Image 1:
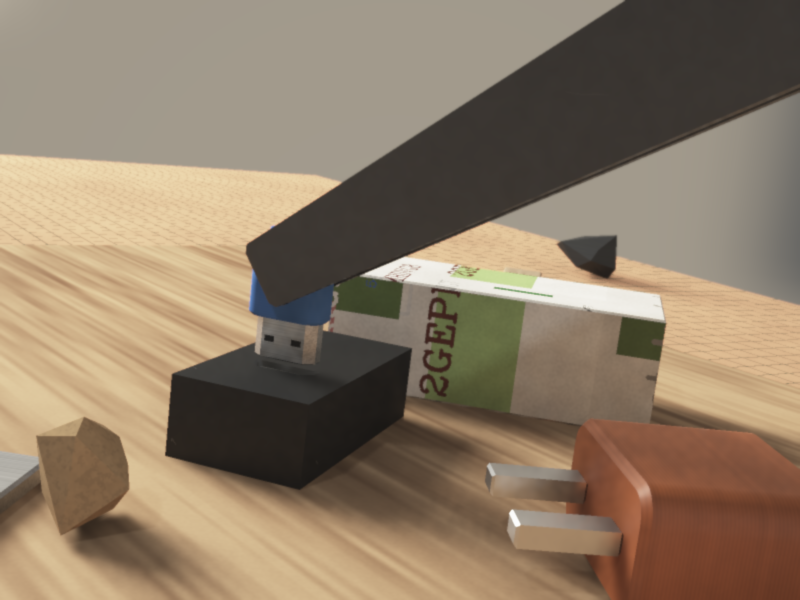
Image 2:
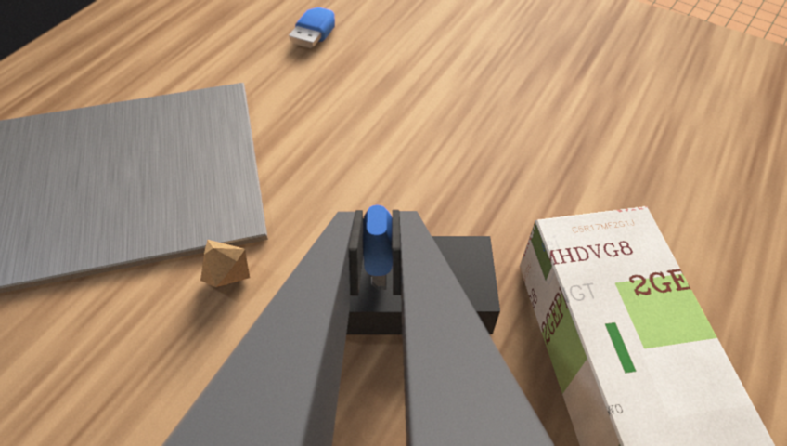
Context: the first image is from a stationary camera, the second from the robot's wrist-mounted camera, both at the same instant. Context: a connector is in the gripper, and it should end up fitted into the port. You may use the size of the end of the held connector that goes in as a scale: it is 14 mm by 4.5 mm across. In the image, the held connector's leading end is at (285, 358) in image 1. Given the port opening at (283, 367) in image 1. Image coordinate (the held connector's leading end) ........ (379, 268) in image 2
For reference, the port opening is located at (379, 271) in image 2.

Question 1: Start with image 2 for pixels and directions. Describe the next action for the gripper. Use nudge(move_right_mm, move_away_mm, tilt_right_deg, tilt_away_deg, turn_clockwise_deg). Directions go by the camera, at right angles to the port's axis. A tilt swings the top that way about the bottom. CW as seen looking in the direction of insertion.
nudge(0.0, 0.2, 1, 0, 0)
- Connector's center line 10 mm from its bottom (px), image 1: (289, 312)
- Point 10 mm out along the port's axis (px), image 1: (287, 322)
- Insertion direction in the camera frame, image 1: [-0.12, 0.98, 0.19]
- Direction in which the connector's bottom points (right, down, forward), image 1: [-0.11, 0.97, 0.19]
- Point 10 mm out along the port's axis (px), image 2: (378, 255)
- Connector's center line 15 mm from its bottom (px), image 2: (377, 243)
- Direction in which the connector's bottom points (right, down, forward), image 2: [0.00, 0.60, 0.80]
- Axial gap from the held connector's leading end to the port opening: 0.2 cm
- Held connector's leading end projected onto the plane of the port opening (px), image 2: (379, 271)
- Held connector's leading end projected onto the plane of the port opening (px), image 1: (284, 368)
